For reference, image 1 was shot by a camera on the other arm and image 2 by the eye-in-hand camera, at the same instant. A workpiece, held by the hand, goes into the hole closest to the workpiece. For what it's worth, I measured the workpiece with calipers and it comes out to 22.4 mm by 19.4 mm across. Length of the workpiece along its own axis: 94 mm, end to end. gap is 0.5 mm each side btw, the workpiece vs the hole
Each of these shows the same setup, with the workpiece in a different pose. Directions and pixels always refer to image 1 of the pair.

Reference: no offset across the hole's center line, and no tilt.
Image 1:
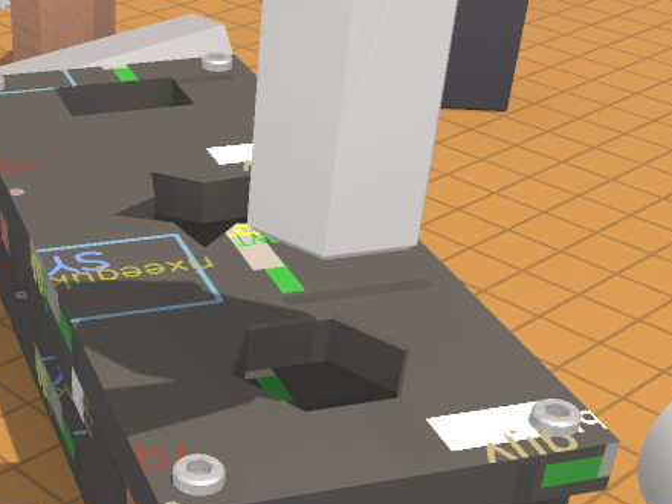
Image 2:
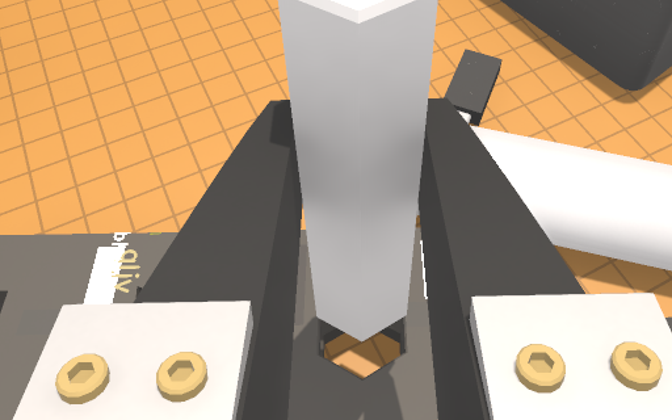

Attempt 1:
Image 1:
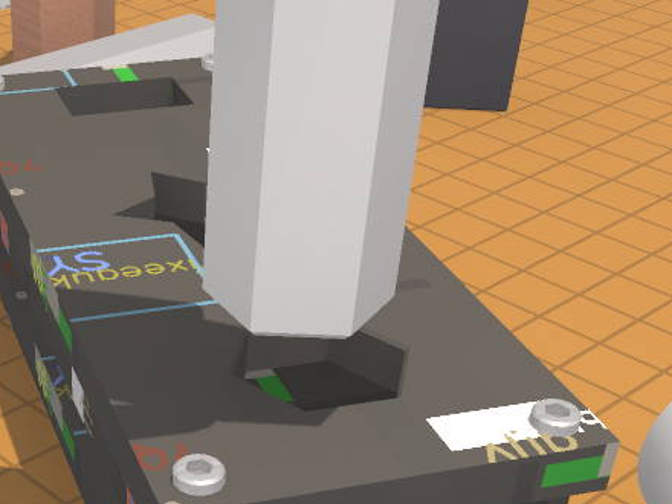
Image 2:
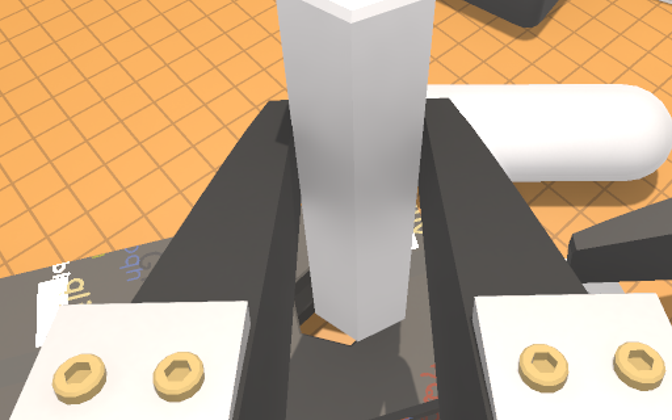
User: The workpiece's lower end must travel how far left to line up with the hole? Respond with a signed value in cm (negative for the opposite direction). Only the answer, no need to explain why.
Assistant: -0.36
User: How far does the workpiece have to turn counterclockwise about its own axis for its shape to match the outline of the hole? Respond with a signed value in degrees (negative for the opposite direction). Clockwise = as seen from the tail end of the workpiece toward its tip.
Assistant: 20
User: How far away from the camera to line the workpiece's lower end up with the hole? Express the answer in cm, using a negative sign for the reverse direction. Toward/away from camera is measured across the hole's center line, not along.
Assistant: 0.64
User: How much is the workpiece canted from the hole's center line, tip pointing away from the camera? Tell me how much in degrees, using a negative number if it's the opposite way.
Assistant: 0
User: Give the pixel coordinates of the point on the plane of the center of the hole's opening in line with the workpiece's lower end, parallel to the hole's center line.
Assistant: (288, 383)
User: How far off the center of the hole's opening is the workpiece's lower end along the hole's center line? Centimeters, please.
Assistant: 1.16 cm

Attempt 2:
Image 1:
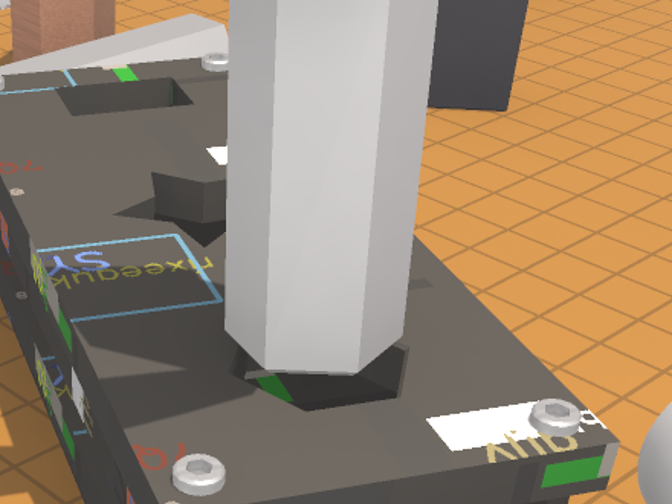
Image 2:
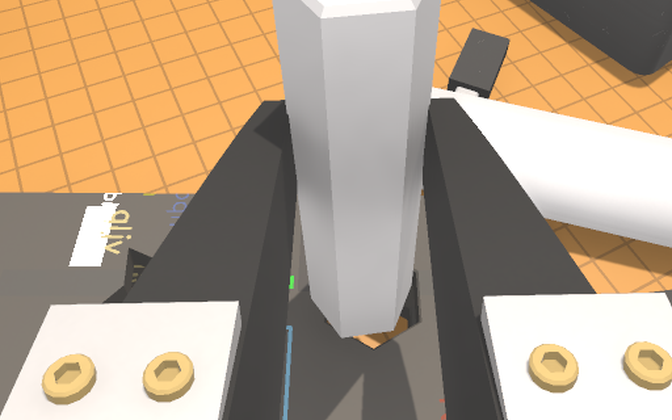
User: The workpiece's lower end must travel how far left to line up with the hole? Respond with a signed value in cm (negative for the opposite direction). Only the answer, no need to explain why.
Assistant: -0.13
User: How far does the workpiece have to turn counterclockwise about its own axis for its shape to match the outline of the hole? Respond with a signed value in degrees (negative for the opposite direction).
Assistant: 23
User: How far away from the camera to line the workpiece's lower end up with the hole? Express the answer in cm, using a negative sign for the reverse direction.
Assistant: -0.21
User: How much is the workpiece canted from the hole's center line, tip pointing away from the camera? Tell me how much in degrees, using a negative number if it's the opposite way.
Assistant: -1
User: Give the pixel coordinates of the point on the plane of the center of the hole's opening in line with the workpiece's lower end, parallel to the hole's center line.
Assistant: (311, 350)
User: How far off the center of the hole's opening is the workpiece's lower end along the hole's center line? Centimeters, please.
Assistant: 0.16 cm

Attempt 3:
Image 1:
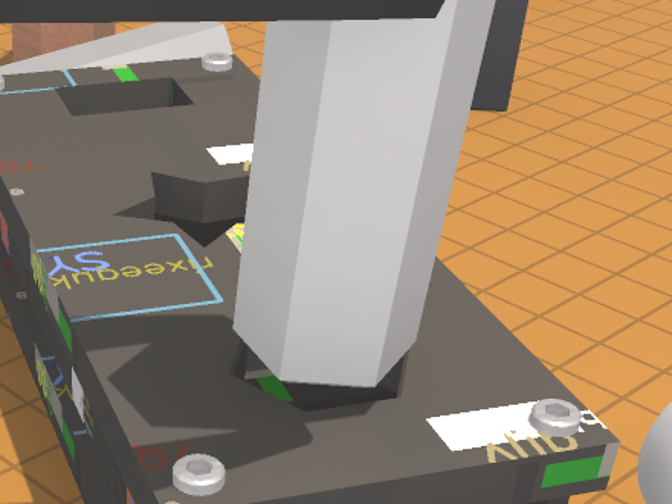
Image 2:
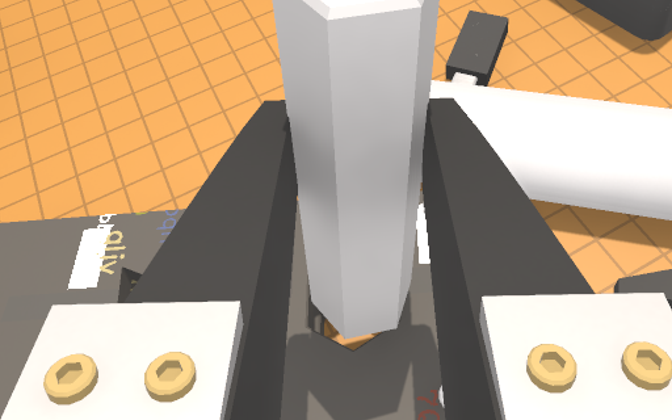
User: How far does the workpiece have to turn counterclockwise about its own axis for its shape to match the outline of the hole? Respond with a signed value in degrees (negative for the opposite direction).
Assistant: 19
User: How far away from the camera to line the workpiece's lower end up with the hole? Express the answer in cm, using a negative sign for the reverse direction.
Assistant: 0.28
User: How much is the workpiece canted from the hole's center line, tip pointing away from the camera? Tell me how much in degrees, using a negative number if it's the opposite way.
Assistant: 5
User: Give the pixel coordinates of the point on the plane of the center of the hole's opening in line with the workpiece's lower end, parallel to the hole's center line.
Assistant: (319, 371)
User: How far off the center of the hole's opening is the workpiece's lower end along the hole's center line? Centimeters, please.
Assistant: 0.43 cm

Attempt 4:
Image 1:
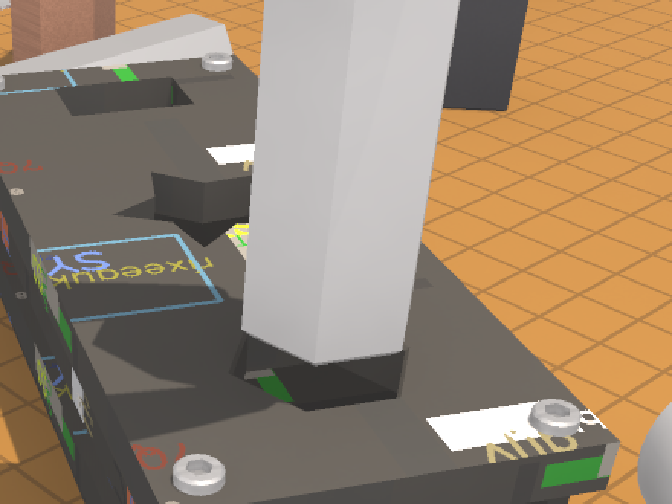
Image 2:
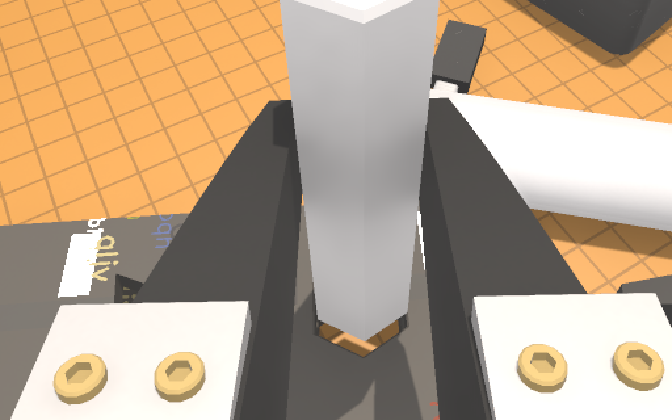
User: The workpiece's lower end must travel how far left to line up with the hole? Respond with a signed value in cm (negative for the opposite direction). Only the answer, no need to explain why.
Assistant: 0.02
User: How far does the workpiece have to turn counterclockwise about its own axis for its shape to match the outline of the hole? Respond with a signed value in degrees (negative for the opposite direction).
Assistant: 0
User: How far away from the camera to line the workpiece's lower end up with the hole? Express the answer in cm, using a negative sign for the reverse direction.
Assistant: 0.03
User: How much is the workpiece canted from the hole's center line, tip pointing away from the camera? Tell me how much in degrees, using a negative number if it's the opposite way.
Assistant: 0
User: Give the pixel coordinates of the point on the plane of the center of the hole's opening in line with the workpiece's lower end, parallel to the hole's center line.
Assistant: (321, 361)
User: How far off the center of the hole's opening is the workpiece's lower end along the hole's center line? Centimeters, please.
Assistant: 0.52 cm

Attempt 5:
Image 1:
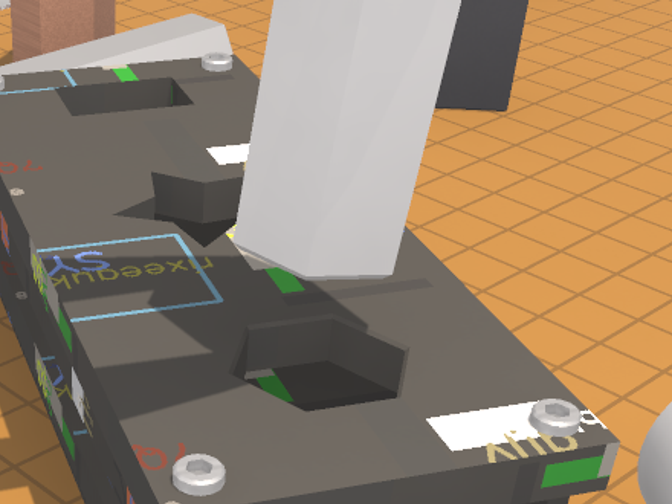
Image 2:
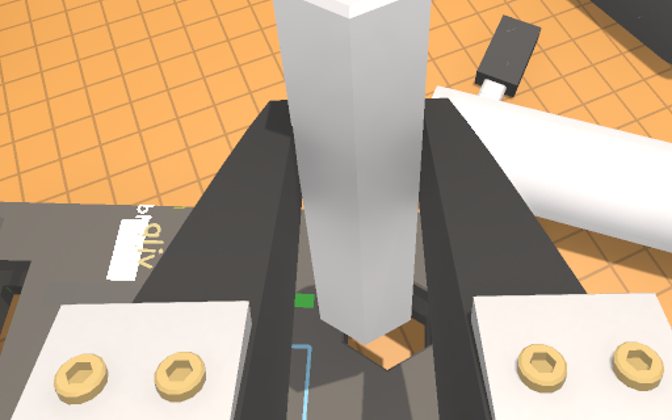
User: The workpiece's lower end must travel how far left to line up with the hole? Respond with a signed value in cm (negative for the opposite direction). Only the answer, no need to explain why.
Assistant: -0.21
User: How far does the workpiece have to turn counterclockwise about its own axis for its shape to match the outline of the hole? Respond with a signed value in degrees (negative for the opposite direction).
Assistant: -1
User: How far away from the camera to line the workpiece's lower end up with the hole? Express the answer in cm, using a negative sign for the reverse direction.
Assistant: -0.46
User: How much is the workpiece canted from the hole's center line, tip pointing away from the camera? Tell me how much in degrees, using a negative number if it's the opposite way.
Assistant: -4
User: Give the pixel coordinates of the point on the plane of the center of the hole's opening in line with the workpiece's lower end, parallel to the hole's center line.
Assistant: (306, 340)
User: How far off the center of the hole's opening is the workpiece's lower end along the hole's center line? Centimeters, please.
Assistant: 1.29 cm
